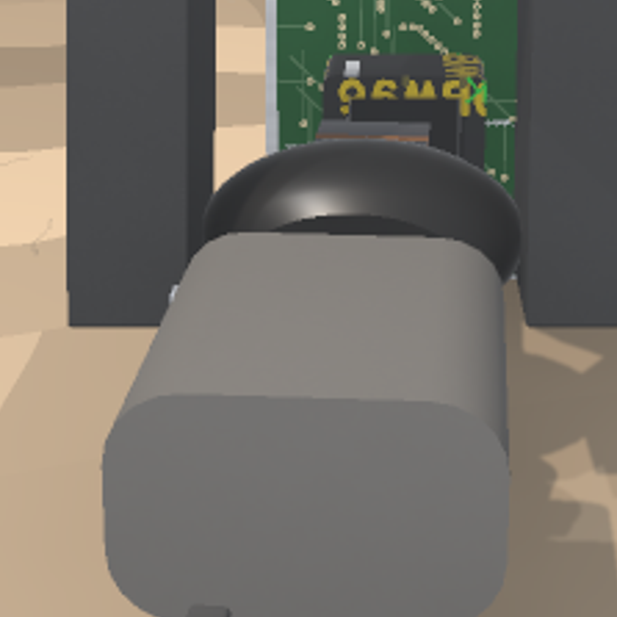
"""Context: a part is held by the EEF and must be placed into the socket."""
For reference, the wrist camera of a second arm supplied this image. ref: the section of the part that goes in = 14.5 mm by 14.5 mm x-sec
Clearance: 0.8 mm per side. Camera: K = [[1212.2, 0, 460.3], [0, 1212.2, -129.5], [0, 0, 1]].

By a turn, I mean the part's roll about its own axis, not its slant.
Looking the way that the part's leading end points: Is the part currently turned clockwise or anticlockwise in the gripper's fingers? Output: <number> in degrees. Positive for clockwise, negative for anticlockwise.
0

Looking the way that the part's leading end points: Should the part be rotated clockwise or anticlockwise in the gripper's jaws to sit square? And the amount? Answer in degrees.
0 degrees

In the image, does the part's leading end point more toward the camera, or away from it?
away
